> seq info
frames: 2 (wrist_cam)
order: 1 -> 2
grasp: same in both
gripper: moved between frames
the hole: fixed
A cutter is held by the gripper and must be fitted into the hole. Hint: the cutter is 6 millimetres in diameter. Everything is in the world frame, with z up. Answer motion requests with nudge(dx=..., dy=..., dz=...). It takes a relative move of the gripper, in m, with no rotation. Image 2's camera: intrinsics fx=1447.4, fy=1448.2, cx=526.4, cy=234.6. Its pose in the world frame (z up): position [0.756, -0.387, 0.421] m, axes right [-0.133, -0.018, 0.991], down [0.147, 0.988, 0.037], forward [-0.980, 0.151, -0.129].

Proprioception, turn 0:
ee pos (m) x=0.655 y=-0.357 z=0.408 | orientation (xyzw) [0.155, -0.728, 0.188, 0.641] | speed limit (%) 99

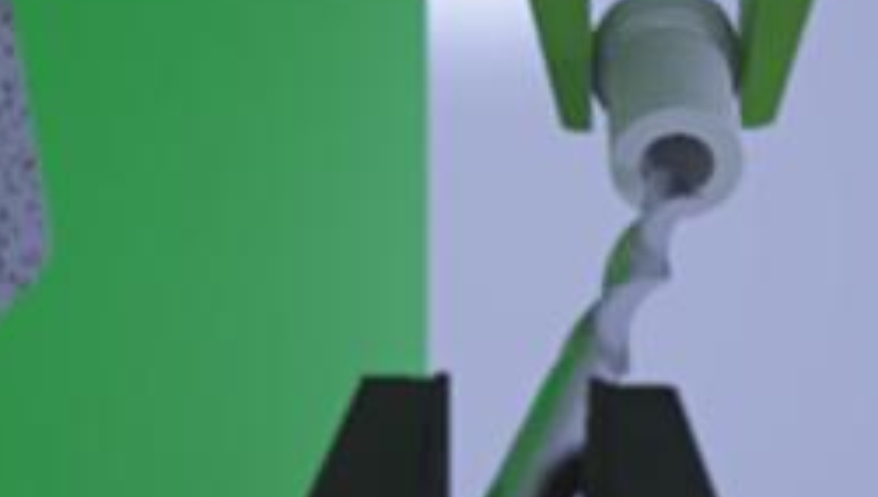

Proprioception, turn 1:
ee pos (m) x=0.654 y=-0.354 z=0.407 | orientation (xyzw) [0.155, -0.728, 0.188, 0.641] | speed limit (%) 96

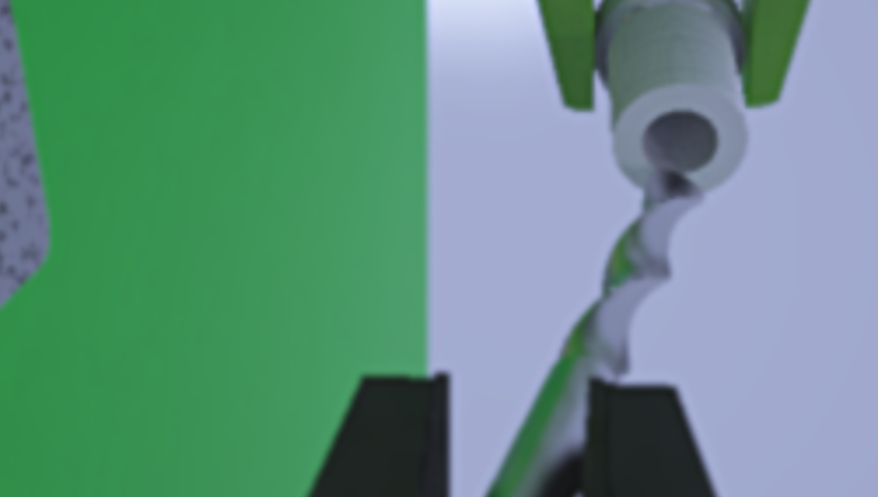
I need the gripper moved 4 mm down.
nudge(dx=0.000, dy=0.000, dz=-0.004)
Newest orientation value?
[0.155, -0.728, 0.188, 0.641]
